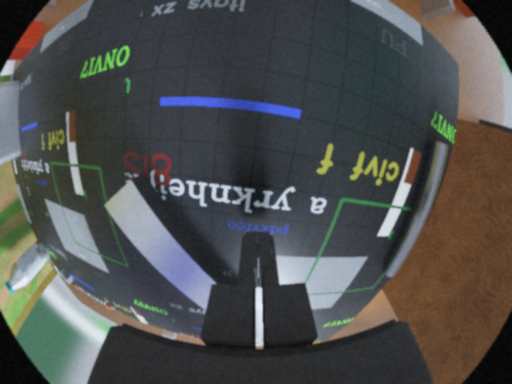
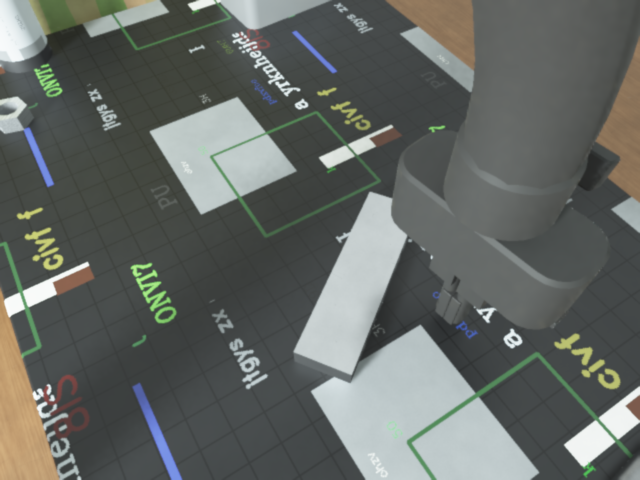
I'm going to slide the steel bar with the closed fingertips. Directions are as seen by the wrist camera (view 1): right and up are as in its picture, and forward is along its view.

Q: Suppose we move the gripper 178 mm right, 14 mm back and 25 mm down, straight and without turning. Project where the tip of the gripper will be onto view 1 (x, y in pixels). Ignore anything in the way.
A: (431, 251)

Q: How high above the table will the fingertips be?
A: 34 mm

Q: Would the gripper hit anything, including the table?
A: No.

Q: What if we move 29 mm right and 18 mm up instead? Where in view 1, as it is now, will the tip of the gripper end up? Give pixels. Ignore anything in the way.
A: (298, 216)

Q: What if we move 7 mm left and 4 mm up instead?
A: (248, 236)

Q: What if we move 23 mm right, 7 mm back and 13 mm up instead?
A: (291, 225)
